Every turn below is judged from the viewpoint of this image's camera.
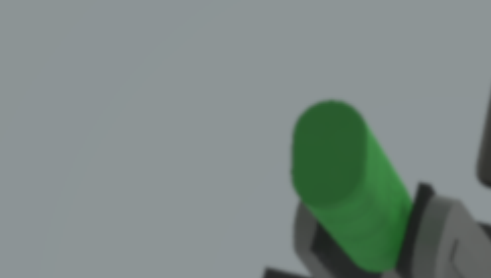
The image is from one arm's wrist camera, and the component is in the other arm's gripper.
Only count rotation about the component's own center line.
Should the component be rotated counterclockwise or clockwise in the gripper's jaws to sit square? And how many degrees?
14° clockwise
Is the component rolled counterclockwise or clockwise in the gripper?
Counterclockwise
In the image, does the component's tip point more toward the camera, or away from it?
Toward
